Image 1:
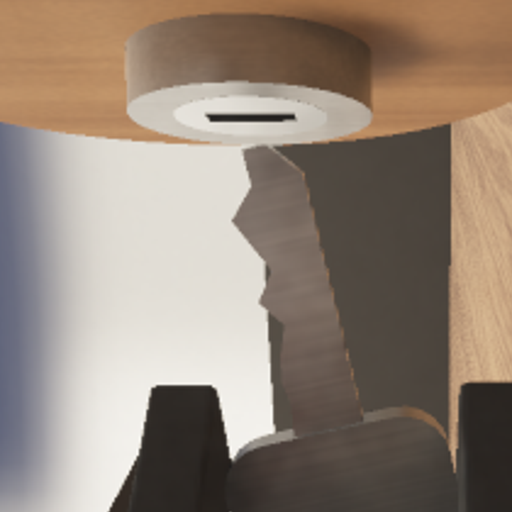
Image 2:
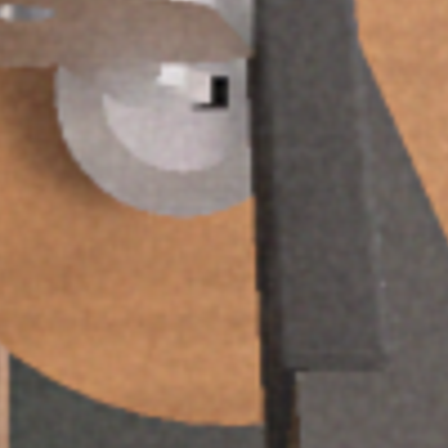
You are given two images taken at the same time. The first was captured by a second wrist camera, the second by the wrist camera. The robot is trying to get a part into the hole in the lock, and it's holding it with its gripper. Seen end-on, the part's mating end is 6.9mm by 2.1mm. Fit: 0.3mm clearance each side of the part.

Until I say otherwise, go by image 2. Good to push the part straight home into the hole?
No. Tilt the part's back end 12 degrees right and 17 degrees down in the image, pivoting on its tip. Then slide it straight in.
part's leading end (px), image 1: (254, 146)
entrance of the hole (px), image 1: (251, 116)
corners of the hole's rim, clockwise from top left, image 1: (204, 113), (294, 112), (297, 120), (209, 121)
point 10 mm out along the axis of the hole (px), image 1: (253, 236)
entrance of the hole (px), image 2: (182, 92)
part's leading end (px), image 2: (179, 99)
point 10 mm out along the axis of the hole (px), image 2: (183, 112)
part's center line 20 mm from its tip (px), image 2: (119, 55)
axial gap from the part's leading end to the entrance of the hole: 2.5 mm
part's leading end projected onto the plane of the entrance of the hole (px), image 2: (179, 94)
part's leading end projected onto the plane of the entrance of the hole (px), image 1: (254, 116)
